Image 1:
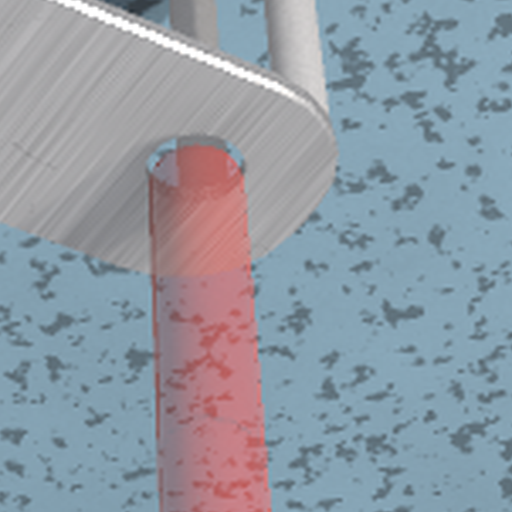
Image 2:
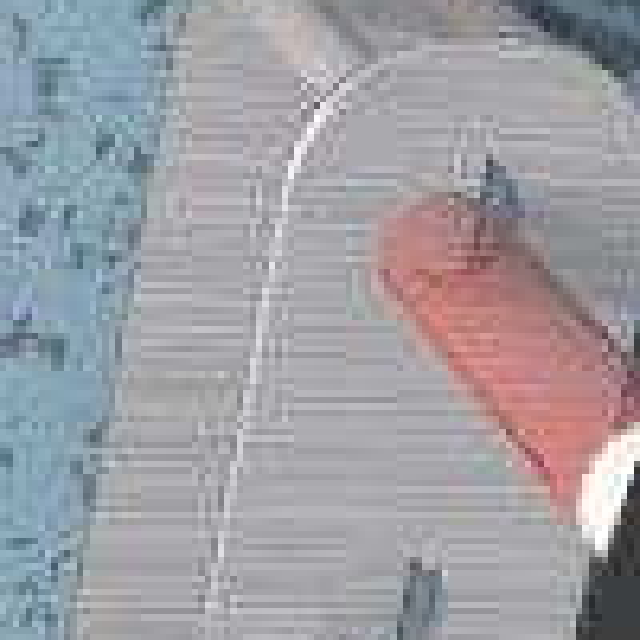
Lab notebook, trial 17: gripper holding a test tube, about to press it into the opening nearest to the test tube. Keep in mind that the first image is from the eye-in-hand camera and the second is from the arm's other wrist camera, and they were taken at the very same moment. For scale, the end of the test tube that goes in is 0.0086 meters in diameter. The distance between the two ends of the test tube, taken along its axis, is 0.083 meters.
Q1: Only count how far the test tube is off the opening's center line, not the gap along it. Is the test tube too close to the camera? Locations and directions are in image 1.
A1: Yes.
